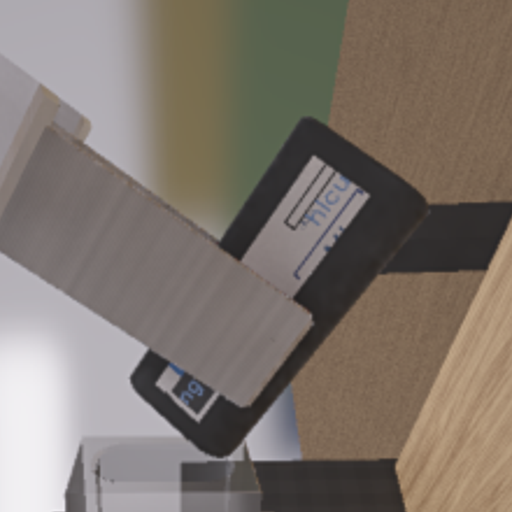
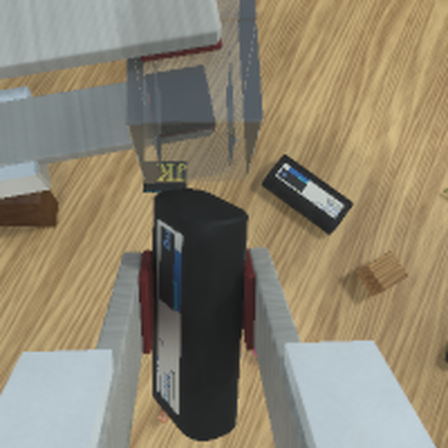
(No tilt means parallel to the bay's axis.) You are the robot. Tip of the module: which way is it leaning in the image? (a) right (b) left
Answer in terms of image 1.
b
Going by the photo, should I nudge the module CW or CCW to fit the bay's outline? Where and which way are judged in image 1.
Nudge it 31° CCW.
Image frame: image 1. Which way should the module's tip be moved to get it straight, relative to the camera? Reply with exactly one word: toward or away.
toward
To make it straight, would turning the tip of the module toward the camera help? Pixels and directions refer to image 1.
Yes
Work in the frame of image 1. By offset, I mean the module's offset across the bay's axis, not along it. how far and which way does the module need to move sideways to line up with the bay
3.9 mm left
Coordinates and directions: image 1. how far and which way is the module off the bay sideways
3.9 mm right
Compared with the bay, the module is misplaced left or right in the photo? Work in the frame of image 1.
Right
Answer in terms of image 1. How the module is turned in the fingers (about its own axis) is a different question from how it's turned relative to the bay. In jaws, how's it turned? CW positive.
+30°
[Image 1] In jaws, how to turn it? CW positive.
-30°
